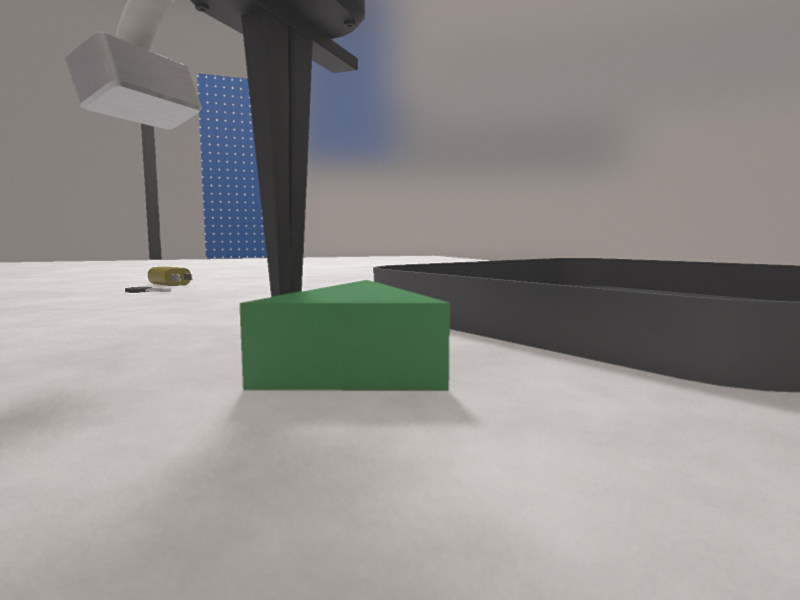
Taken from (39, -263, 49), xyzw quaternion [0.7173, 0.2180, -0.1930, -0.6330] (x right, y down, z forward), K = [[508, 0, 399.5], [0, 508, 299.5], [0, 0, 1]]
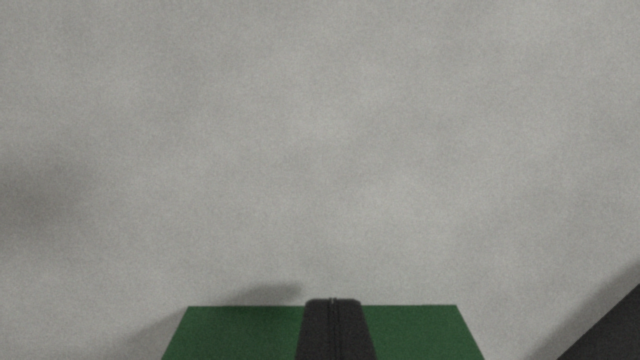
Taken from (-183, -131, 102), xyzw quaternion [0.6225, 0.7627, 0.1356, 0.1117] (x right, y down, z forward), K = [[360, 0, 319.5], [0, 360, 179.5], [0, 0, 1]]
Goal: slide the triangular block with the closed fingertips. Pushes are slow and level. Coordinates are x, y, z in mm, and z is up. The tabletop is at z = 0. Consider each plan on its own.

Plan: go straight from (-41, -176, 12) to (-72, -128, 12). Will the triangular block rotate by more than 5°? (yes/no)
no

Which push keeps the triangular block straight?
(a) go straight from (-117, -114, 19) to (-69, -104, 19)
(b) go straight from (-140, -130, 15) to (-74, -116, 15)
(b)

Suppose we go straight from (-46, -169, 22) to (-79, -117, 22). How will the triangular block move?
It slides along with almost no turn.
